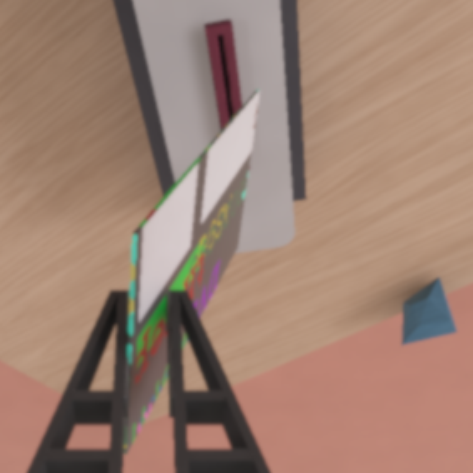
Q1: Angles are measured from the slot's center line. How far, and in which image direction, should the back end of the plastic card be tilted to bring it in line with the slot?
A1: 19° to the right
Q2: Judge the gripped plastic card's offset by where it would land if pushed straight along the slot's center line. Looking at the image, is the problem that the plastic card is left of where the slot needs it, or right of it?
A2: It's right of it.
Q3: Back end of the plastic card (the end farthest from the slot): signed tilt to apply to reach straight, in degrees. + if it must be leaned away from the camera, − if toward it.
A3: 20°
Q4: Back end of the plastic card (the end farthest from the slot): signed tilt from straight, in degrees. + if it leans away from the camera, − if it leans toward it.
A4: -20°
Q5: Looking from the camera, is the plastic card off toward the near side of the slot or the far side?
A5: Far side
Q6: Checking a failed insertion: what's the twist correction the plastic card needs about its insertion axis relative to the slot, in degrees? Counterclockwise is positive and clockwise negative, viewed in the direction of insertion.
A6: 12°
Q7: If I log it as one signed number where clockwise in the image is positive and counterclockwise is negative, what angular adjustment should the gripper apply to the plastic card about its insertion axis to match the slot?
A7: -12°
